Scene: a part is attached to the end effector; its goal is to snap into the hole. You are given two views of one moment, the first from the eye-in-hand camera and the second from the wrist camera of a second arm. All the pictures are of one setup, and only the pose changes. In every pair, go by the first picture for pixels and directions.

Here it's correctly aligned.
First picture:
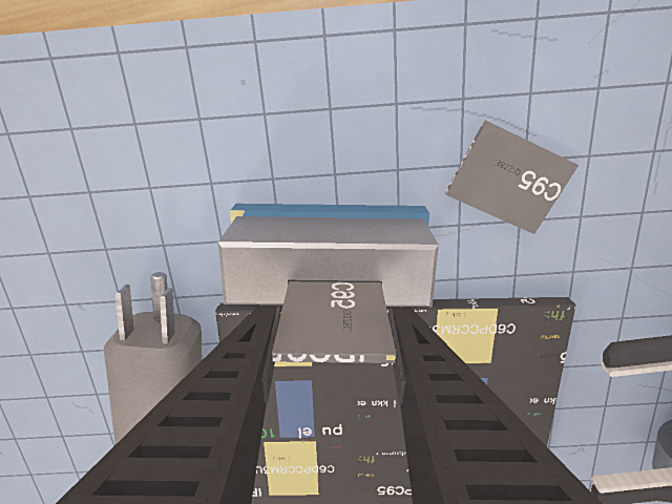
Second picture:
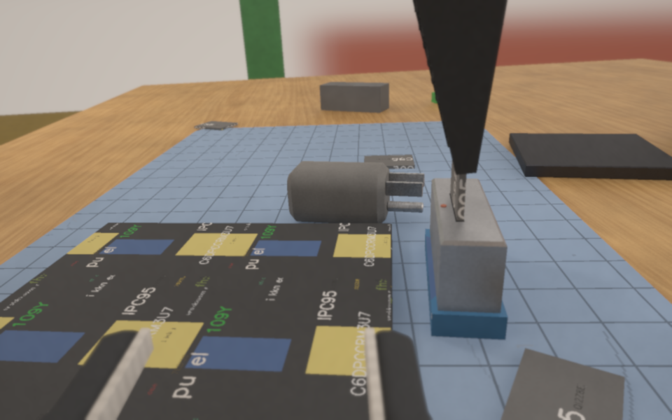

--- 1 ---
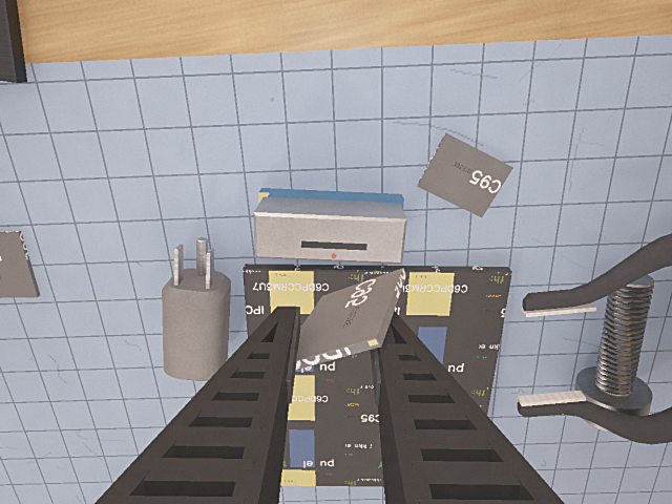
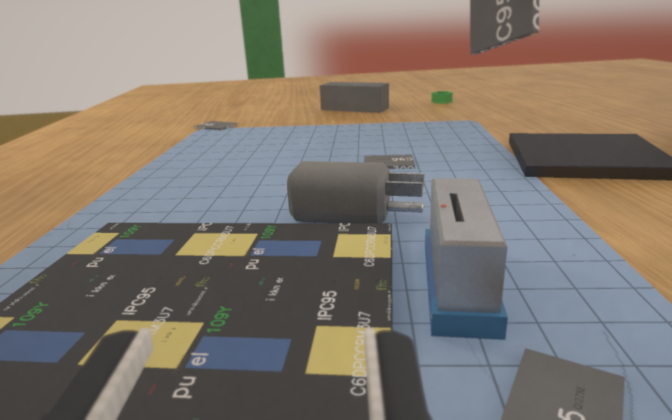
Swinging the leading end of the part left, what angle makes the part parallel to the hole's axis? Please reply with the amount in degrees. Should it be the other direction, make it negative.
17

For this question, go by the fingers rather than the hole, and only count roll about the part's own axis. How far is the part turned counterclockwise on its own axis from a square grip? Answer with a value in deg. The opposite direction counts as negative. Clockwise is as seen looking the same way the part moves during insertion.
29

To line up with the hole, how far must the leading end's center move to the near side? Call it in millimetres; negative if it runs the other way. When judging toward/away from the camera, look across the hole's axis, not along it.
-7.9

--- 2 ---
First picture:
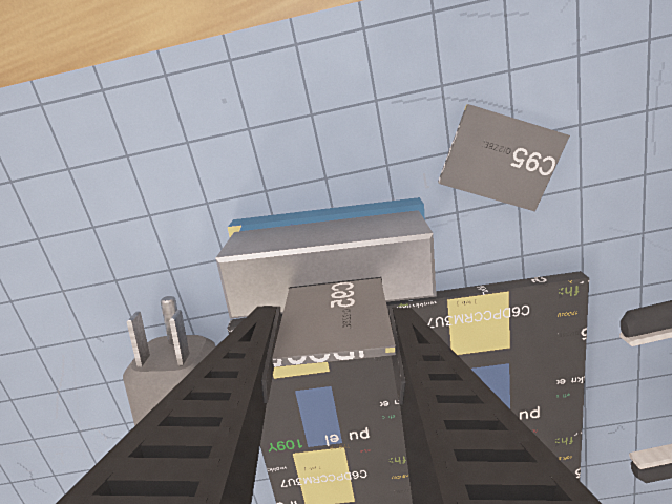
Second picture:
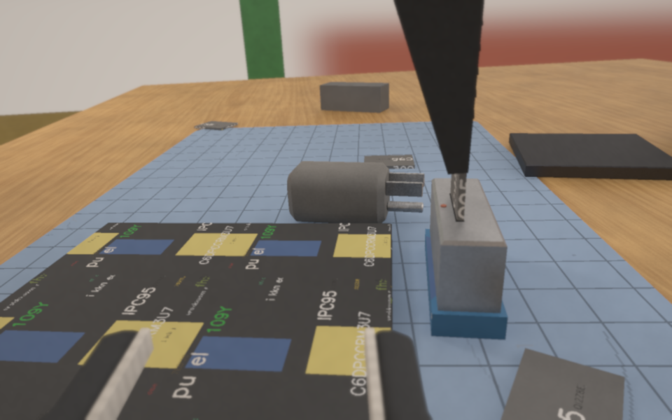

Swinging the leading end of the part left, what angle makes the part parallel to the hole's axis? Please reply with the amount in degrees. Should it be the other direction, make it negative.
0

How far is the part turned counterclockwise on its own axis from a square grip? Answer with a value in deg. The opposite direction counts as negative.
8

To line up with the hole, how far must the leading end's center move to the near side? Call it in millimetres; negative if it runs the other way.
-0.1

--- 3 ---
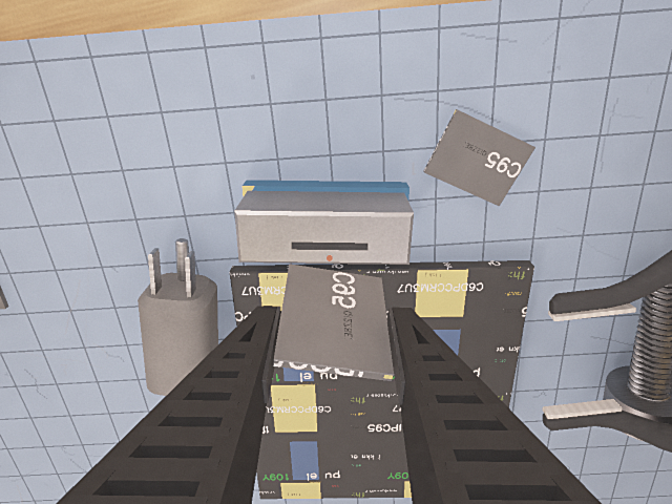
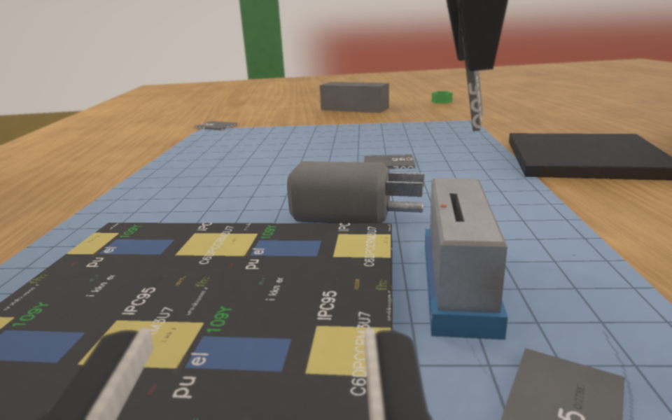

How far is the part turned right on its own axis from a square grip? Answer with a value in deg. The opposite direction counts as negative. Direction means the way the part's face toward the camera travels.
10

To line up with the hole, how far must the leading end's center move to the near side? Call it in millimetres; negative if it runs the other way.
-4.8

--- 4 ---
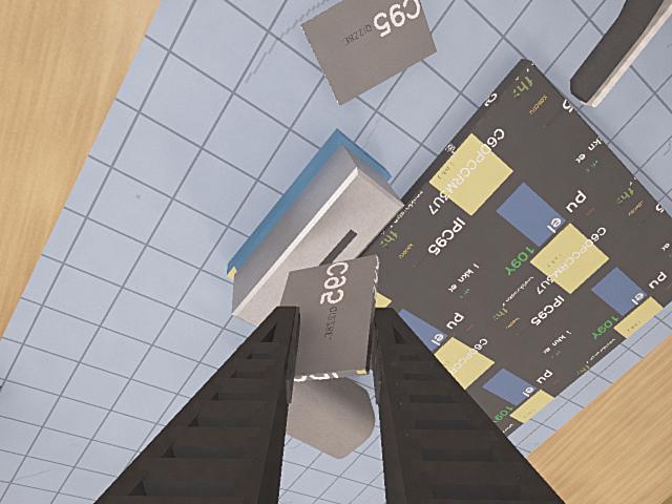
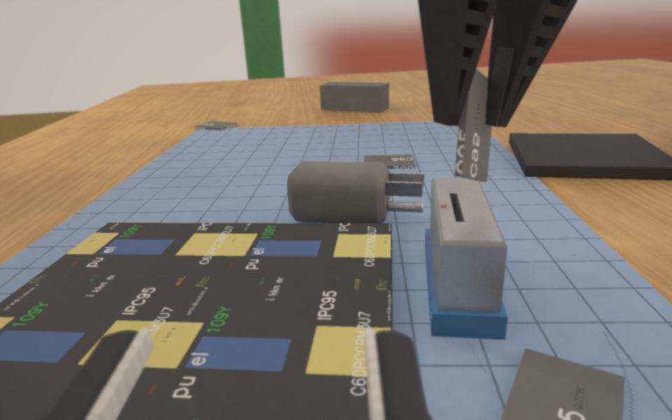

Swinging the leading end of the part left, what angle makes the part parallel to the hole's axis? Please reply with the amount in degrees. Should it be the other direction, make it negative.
20

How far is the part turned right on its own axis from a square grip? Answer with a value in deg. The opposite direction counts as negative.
-23

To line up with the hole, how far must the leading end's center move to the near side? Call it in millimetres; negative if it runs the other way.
-5.7
